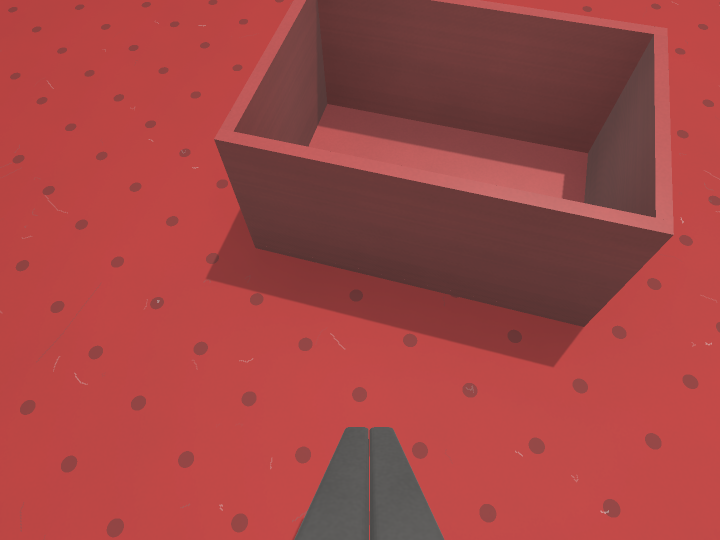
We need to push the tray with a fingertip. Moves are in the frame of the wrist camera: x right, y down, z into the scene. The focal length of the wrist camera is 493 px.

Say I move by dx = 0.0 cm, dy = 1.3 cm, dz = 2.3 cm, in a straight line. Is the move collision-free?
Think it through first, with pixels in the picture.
Path of the gripper's tip: (369, 442) to (369, 462)
Height above the table: 4.7 cm to 2.1 cm
Nothing is in the way.
Answer: Yes.

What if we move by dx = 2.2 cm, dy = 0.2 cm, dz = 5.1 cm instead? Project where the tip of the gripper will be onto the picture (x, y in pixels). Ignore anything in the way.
(437, 390)

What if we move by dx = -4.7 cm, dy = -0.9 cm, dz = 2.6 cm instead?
(185, 371)
